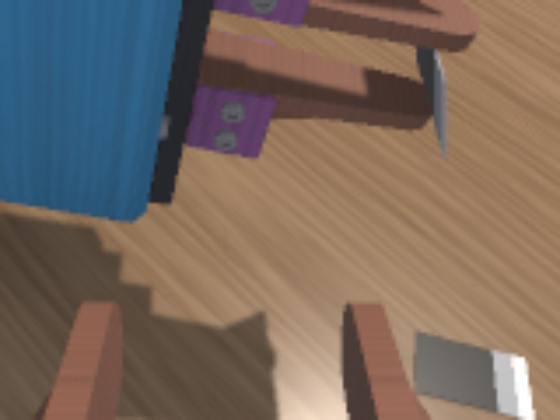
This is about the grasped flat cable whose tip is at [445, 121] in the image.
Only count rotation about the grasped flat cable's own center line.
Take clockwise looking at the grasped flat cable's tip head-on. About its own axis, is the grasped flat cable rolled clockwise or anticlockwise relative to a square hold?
Anticlockwise
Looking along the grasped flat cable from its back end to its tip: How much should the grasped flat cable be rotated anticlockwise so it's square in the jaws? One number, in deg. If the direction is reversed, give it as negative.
25
